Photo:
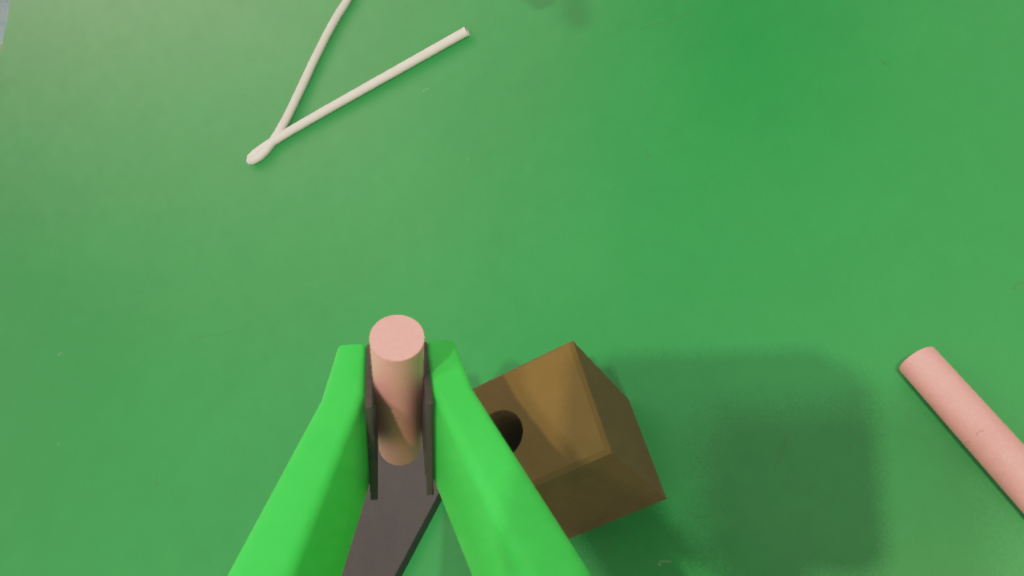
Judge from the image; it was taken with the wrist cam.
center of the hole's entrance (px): (499, 434)
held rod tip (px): (400, 445)
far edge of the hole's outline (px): (481, 424)
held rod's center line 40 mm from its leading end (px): (397, 347)
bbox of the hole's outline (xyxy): [477, 410, 522, 460]
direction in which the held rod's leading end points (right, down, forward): [-0.11, 0.59, 0.80]
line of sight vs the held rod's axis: 24°
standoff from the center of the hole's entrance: 17.5 mm
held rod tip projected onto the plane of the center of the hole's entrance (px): (443, 467)
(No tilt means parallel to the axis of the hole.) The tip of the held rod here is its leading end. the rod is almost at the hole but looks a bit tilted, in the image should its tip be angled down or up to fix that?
its tip should be angled up.
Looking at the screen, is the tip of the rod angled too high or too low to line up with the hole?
Too low
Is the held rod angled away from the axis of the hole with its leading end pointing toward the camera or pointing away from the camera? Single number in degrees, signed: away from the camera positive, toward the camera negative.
26
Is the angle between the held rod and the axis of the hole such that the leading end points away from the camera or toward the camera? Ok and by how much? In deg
away, 26°
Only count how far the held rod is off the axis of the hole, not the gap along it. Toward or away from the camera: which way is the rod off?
Away from the camera
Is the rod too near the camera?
No
